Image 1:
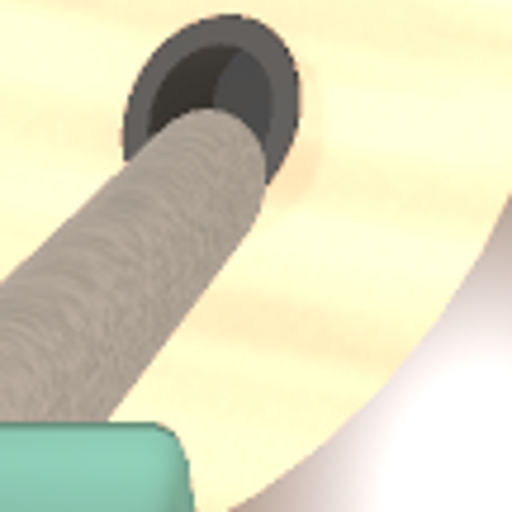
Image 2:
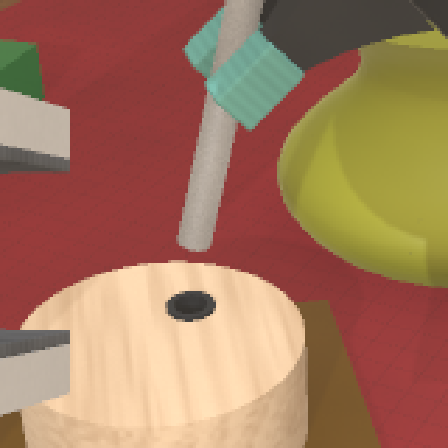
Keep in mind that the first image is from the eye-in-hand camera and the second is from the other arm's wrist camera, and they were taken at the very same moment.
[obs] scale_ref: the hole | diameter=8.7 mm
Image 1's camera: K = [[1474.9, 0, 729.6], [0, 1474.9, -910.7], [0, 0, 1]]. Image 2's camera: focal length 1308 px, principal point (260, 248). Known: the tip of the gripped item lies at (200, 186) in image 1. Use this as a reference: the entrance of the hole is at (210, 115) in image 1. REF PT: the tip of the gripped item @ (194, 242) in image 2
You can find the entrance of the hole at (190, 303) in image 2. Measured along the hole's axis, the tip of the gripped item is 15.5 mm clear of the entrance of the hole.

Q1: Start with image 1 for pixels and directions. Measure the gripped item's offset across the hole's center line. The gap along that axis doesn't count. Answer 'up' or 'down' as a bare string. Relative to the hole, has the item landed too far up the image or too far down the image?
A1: down

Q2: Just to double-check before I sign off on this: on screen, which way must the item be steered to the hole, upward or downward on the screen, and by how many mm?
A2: Upward, 3 mm

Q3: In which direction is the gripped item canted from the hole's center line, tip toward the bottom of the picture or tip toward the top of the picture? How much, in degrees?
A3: Up, 13.0°

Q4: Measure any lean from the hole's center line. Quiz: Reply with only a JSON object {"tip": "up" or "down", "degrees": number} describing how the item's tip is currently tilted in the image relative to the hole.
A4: {"tip": "up", "degrees": 13.0}

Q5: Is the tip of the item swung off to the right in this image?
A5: Yes.

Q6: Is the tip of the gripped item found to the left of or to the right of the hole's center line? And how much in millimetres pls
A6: Right, 3 mm
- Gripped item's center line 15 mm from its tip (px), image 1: (104, 294)
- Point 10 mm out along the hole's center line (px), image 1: (180, 124)
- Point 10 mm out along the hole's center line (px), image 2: (187, 269)
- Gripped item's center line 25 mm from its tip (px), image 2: (213, 152)
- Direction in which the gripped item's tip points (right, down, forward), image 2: [-0.20, 0.84, 0.51]
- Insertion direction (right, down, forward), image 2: [0.04, 0.86, 0.50]
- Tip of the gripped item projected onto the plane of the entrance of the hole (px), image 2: (198, 295)
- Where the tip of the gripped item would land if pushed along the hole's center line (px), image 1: (245, 163)

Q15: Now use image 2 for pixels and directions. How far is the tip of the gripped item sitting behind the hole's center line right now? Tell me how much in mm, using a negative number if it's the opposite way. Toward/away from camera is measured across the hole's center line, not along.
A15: +3

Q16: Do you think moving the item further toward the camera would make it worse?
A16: No
